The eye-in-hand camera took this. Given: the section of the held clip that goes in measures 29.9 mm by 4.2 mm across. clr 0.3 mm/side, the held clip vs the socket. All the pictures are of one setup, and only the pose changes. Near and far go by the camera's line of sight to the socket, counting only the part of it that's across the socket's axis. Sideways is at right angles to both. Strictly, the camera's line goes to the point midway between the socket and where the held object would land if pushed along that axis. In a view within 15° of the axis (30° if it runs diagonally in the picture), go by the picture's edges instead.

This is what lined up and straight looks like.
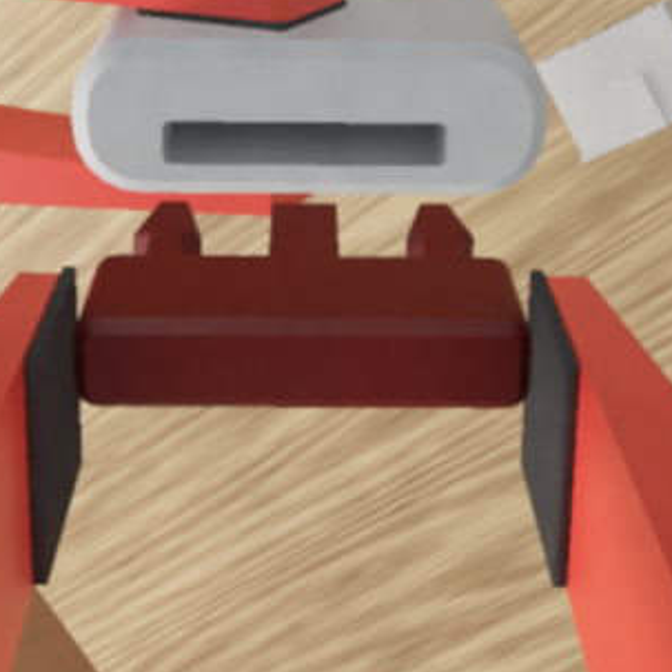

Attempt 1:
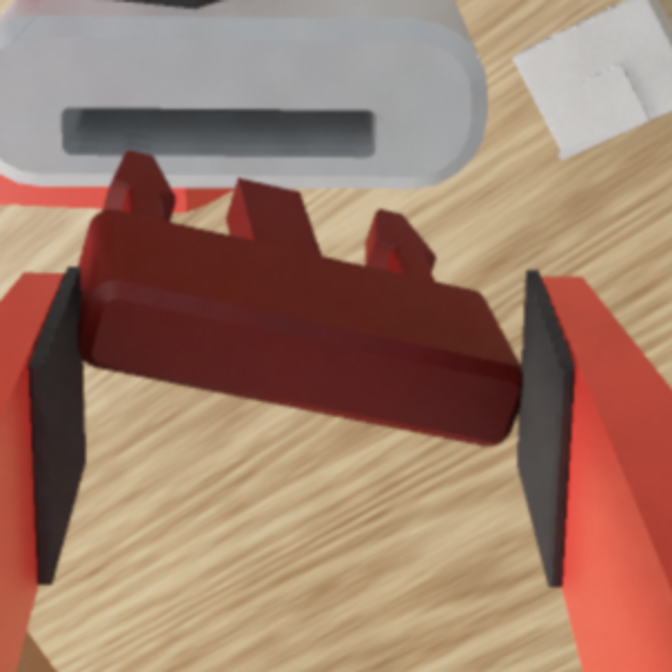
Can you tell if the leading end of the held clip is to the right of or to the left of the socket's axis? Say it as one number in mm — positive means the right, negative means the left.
4.9
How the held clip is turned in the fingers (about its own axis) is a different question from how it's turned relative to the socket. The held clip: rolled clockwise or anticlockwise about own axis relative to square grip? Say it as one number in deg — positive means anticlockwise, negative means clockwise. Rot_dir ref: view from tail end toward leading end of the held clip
-16.2
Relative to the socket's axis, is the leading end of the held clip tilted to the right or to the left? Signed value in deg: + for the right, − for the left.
-8.0
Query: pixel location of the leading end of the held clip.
(262, 202)
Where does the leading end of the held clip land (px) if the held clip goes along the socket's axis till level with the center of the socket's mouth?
(265, 169)
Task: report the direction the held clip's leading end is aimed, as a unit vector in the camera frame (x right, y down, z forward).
[-0.15, -0.35, 0.92]

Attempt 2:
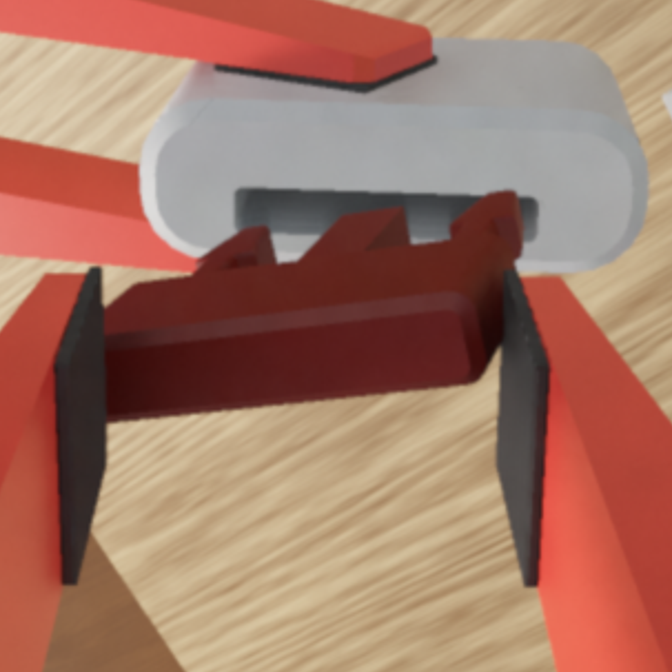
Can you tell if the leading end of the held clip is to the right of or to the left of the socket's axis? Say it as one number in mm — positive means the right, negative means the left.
-0.4
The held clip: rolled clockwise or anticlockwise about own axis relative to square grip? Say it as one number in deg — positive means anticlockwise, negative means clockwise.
14.0
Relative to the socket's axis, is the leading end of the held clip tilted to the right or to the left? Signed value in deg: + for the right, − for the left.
12.8
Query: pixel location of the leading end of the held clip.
(378, 230)
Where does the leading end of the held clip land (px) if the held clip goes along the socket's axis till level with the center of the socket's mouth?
(385, 184)
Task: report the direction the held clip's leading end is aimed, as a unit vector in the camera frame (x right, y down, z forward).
[0.28, -0.26, 0.92]

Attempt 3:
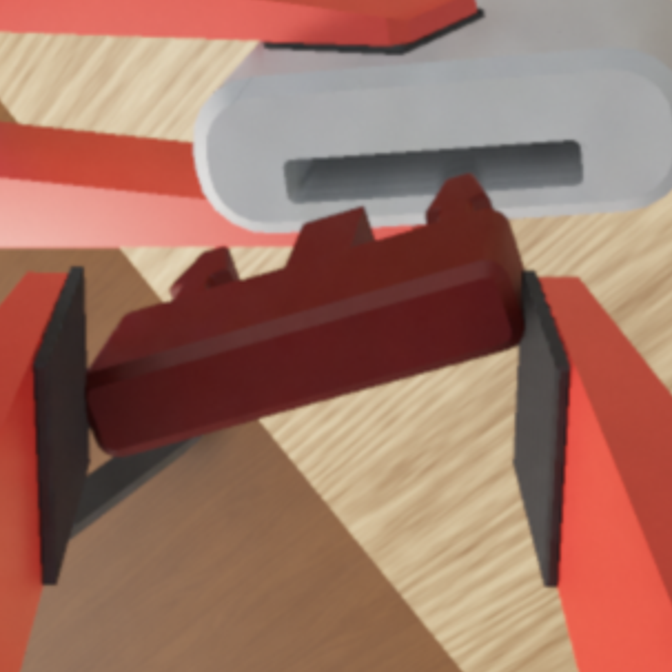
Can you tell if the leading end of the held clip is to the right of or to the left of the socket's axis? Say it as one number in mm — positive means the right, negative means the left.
-5.5
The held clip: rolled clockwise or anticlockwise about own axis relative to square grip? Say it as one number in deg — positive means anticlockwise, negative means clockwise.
19.3
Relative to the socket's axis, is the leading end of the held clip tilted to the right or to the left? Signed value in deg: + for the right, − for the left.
-2.7
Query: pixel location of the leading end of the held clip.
(340, 233)
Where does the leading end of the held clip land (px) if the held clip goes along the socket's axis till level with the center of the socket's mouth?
(371, 172)
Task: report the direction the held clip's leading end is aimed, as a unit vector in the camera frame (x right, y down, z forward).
[0.10, -0.25, 0.96]

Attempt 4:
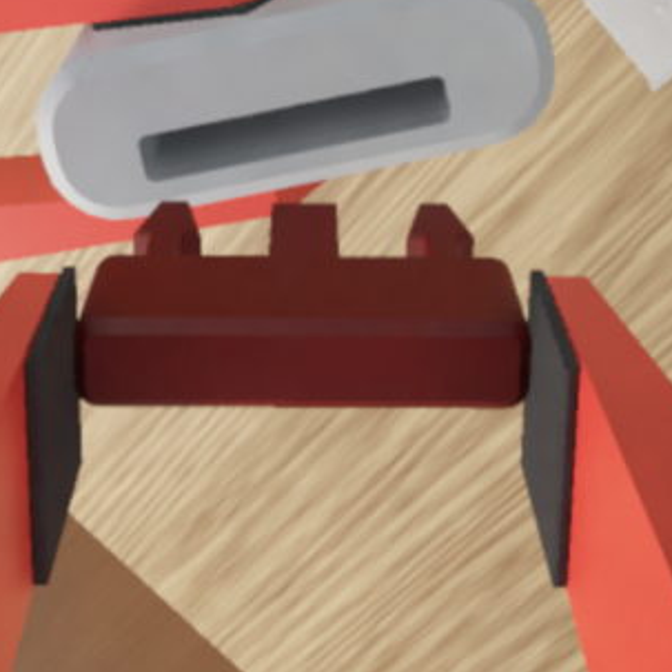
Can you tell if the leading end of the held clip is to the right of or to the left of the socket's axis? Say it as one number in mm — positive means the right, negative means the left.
1.1
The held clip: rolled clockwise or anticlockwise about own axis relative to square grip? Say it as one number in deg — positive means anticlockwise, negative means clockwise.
0.0
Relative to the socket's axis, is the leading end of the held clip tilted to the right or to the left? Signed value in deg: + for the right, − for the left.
0.0
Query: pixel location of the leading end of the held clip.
(304, 222)
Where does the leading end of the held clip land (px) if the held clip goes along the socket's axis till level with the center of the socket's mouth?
(304, 187)
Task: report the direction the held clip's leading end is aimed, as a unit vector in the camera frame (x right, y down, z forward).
[-0.02, -0.29, 0.96]
